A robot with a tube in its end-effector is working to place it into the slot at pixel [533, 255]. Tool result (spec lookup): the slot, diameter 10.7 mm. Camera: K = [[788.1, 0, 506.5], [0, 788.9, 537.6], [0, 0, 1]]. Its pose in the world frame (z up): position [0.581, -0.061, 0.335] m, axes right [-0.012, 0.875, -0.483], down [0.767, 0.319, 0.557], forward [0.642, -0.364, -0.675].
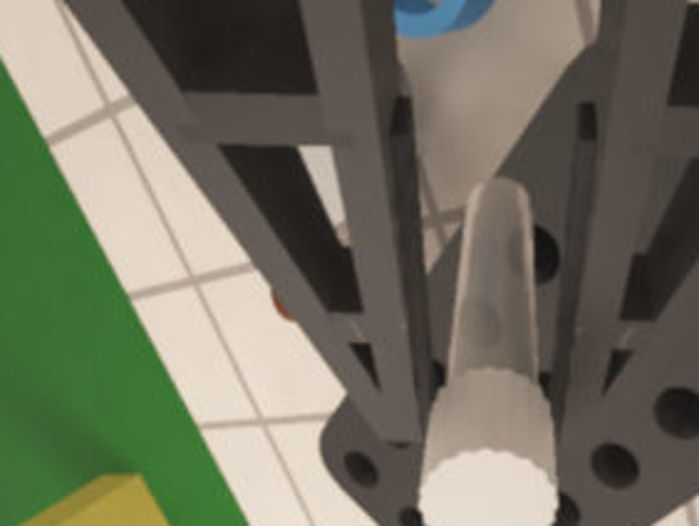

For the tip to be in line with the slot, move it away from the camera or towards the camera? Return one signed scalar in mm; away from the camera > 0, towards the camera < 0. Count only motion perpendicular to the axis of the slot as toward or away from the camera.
8.6
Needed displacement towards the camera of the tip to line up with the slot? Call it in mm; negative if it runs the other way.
-8.6
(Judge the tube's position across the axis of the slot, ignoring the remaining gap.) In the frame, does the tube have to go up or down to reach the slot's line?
It has to go down in the frame.
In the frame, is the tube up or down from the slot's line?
It's up from the line in the frame.
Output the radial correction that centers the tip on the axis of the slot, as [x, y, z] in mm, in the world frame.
[12.4, -1.6, 0.0]
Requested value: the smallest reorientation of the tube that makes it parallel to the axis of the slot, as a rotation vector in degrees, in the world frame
[29, -3, 0]
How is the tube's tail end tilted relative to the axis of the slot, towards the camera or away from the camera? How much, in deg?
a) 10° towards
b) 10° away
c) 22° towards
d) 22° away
c
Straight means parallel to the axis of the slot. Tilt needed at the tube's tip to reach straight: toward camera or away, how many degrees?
Toward, 22°
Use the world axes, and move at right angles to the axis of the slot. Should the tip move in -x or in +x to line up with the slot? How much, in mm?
12.4 mm +x
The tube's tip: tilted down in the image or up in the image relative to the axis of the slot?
up
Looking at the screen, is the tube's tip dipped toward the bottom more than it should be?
No
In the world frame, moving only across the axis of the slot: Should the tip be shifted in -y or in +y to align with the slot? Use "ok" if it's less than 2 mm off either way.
ok
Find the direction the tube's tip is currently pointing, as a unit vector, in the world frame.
[-0.05, -0.48, -0.88]
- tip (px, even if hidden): [498, 207]
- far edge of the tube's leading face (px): [477, 226]
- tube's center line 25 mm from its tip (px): [496, 280]
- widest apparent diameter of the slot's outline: 63 px
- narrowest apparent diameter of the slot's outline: 51 px
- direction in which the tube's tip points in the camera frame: [0.01, -0.68, 0.73]
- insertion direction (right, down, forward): [0.48, -0.56, 0.68]
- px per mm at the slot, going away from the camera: 4.8
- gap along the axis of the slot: 15.4 mm
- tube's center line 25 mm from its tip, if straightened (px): [405, 260]
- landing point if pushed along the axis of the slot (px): [544, 182]
